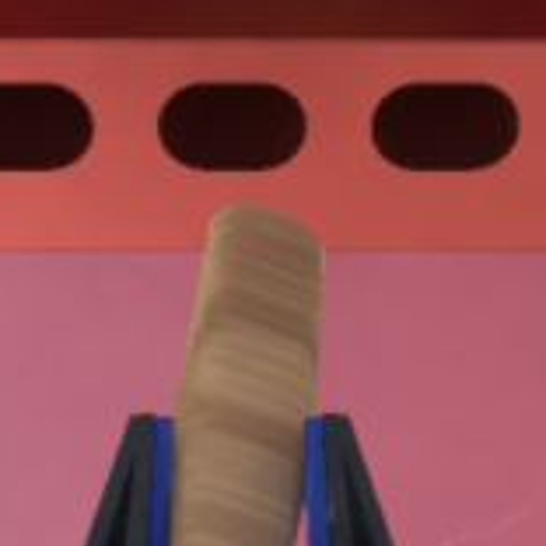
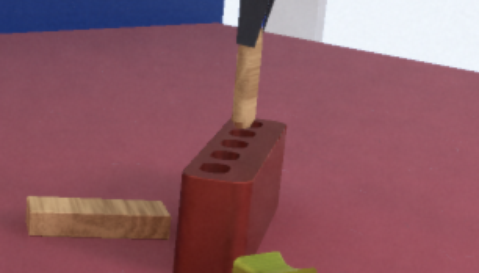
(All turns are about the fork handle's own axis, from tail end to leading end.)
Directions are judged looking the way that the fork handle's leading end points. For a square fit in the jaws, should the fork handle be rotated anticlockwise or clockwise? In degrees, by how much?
Anticlockwise, 21°
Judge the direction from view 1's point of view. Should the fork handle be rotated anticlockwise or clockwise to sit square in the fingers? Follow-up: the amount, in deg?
Anticlockwise, 21°
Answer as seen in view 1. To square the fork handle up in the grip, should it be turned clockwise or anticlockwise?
Anticlockwise
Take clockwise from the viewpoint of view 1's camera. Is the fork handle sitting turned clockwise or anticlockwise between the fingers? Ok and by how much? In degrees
Clockwise, 21°
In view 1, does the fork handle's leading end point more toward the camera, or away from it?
Away
